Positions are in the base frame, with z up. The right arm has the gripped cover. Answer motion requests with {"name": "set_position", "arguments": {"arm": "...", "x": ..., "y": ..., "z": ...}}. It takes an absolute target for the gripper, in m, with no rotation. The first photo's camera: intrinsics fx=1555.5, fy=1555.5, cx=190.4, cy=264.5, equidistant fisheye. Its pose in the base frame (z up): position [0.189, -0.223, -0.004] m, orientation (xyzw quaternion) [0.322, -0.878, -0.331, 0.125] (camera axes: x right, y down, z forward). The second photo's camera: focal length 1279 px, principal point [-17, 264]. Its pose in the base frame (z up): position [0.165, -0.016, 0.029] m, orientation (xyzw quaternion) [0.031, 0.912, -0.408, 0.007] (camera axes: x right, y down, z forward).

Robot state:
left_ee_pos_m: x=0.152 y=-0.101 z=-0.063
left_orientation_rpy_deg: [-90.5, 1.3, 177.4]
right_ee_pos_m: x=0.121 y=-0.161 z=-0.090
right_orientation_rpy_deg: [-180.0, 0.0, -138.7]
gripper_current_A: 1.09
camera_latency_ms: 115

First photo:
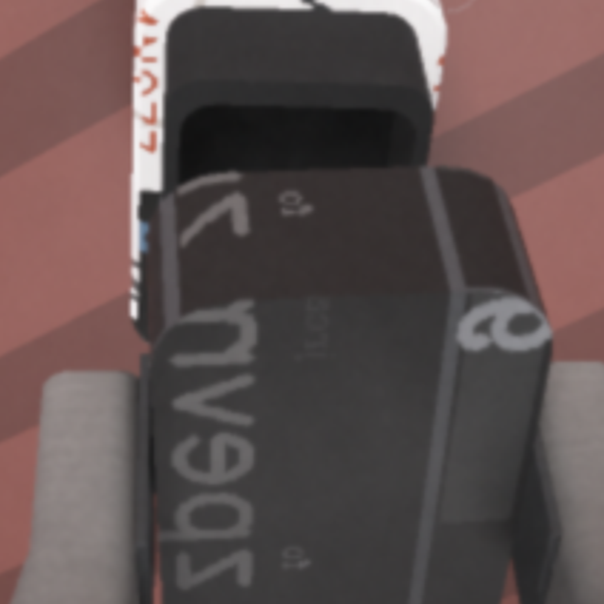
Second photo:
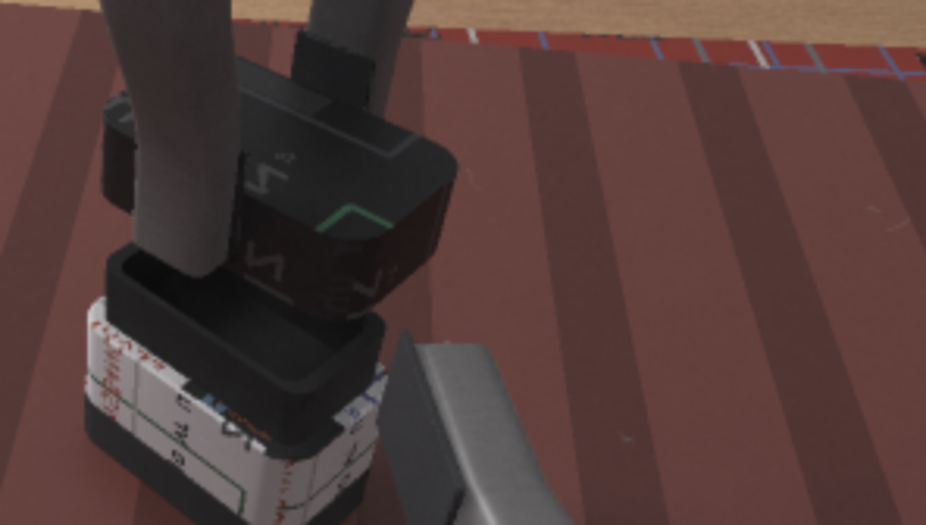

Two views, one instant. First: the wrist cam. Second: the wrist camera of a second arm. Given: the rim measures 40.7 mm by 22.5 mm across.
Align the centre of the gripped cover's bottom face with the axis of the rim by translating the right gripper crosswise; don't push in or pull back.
{"name": "set_position", "arguments": {"arm": "right", "x": 0.123, "y": -0.160, "z": -0.090}}
